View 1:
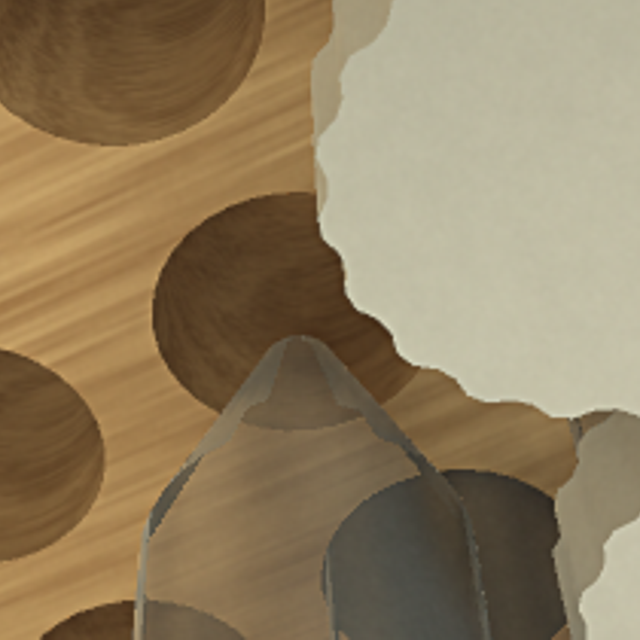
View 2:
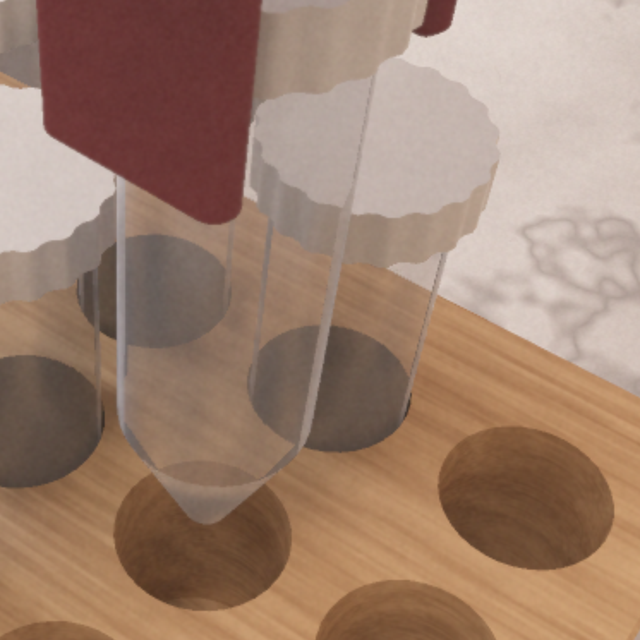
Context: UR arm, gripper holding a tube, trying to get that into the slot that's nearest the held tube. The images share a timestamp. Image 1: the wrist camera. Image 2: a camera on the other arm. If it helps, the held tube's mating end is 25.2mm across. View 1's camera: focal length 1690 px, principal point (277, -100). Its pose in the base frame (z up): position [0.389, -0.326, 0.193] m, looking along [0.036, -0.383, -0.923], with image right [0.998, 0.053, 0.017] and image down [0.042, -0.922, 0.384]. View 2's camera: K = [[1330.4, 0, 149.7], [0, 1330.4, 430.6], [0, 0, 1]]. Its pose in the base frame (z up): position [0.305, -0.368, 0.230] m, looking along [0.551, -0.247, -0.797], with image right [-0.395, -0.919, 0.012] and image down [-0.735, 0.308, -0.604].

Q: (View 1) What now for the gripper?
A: It's lined up and straight, so push it straight in.
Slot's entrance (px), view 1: (295, 315)
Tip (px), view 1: (299, 365)
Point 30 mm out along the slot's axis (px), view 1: (306, 561)
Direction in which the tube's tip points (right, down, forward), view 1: [-0.02, -0.39, 0.92]
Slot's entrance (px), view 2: (202, 532)
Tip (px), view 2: (206, 505)
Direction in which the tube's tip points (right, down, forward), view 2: [-0.02, 0.61, 0.80]
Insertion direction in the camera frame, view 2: [-0.01, 0.60, 0.80]
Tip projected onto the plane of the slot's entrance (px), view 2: (203, 531)
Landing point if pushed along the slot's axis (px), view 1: (296, 317)
